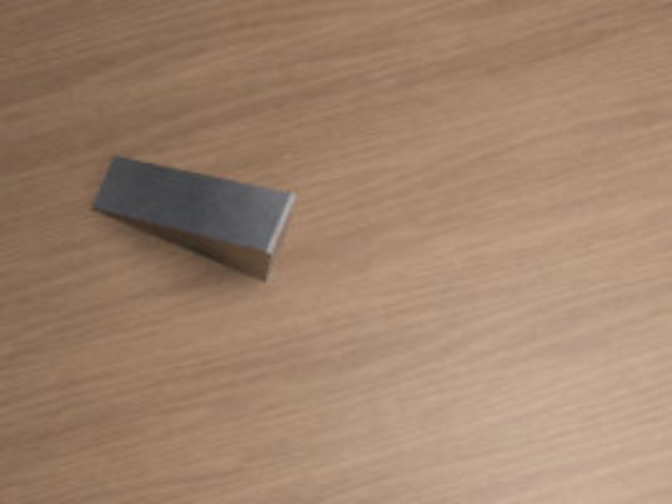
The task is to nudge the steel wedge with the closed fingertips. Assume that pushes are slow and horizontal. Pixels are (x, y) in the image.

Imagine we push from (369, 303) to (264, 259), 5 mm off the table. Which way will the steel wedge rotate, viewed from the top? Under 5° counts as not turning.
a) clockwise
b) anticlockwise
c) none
c
